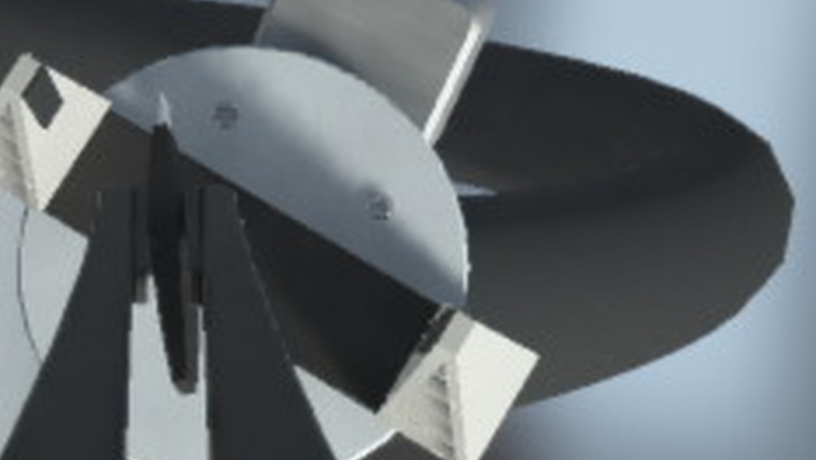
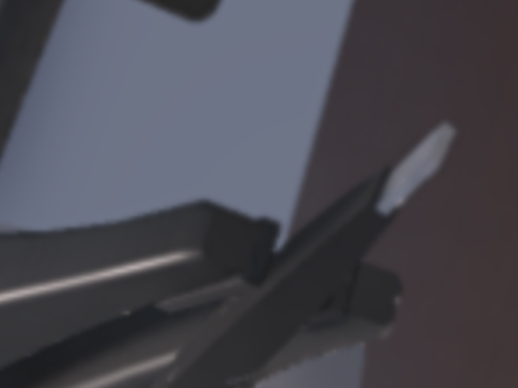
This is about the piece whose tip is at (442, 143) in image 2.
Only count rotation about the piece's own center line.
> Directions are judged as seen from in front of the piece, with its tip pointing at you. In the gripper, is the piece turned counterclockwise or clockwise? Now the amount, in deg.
18 degrees clockwise
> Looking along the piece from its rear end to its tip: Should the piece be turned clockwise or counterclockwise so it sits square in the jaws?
clockwise
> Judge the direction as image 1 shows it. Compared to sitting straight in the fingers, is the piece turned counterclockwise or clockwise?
counterclockwise
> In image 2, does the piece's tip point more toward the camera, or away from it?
toward
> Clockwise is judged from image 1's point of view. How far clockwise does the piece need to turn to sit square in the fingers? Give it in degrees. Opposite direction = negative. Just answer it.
18
